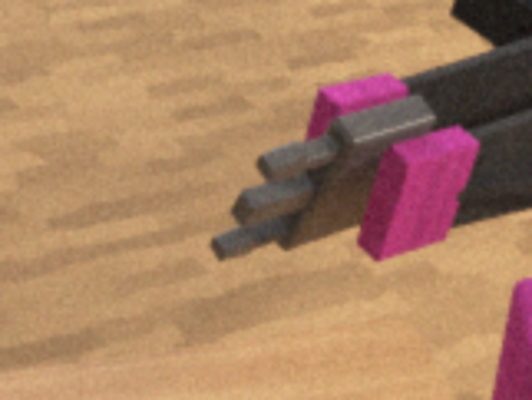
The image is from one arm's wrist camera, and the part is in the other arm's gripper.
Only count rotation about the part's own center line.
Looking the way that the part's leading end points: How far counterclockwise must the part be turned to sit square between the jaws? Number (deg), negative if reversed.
-18
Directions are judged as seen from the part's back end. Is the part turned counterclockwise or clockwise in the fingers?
counterclockwise
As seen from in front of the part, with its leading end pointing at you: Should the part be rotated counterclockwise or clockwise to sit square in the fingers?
counterclockwise
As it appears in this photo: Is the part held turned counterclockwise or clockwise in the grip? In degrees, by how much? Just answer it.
clockwise, 18°
